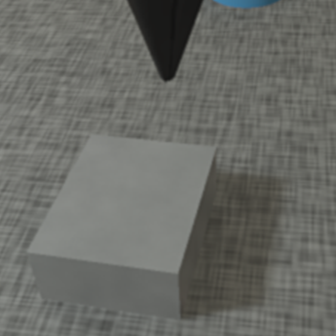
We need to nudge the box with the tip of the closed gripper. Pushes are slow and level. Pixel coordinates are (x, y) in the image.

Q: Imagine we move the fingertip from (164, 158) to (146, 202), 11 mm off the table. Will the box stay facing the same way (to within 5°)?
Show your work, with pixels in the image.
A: In the image, it goes mostly down.
The center of mass is at (132, 219). Projected to the push's height, it's at (133, 231).
The push's line passes through the center of mass.
Pushing down, through the center of mass, slides it with almost no turn.
Answer: Yes.
